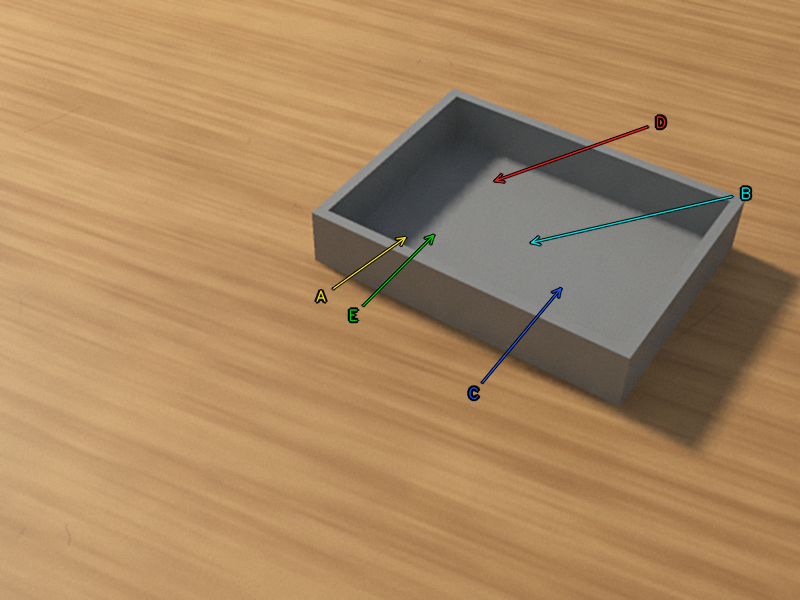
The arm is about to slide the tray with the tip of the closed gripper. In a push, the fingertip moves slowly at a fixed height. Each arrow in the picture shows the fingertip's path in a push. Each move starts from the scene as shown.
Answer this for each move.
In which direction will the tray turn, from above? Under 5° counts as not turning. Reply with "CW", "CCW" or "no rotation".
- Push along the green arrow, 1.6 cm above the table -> CW
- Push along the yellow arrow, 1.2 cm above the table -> CW
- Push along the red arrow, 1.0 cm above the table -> CCW
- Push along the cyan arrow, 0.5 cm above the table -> CW
